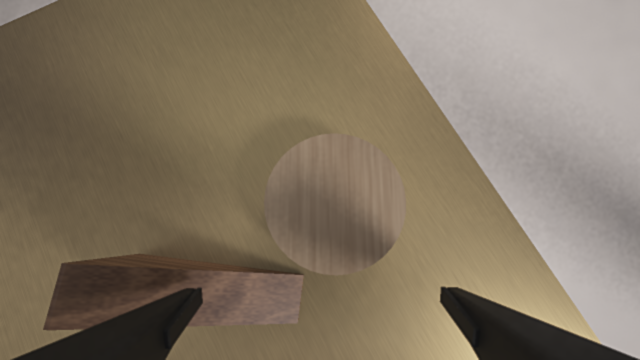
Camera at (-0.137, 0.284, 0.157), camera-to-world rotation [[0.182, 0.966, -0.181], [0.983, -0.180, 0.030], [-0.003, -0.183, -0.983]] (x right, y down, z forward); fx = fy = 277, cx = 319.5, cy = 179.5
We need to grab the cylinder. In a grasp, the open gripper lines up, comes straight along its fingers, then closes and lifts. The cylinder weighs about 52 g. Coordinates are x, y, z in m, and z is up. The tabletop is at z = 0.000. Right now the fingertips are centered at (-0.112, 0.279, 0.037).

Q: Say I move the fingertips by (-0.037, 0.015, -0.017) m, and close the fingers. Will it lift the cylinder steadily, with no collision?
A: Yes

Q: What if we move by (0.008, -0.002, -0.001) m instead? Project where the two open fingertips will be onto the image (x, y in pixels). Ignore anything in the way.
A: (201, 316) and (440, 315)

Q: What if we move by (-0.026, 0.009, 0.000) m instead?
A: (218, 227) and (445, 226)
